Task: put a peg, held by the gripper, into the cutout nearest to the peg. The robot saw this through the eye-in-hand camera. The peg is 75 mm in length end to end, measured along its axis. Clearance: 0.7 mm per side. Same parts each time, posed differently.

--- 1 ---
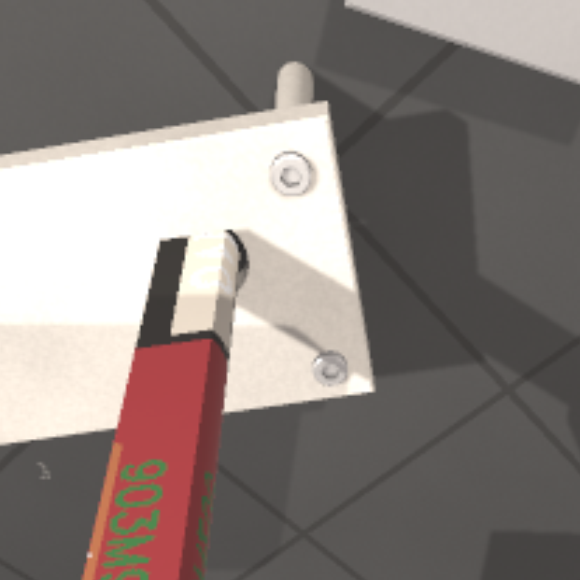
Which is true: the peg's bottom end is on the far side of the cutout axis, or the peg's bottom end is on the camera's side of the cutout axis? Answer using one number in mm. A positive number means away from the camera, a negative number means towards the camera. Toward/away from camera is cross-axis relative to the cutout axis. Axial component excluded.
-2

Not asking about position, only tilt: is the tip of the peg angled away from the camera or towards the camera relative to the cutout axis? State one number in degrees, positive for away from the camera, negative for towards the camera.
0

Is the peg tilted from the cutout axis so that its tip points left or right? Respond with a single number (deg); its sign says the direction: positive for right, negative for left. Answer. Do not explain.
0

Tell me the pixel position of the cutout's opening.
(203, 261)

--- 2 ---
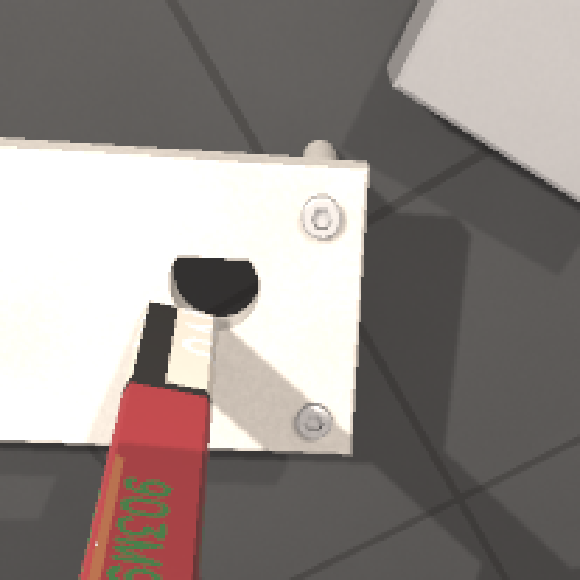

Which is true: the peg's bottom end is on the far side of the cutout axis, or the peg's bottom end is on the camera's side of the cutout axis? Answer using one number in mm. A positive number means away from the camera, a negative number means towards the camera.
7

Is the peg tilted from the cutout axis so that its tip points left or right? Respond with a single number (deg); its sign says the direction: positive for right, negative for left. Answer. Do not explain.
-3

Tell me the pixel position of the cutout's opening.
(214, 286)

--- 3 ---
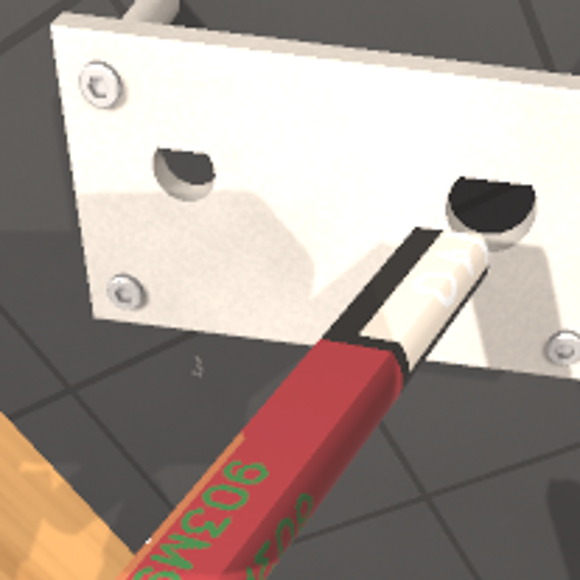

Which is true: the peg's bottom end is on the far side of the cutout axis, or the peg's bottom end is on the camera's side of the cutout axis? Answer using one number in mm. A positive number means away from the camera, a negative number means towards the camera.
0

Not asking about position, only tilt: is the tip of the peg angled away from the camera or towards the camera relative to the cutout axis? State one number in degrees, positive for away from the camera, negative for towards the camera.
-3

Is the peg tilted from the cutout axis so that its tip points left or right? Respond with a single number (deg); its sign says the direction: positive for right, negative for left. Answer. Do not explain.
19

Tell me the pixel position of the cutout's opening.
(491, 209)
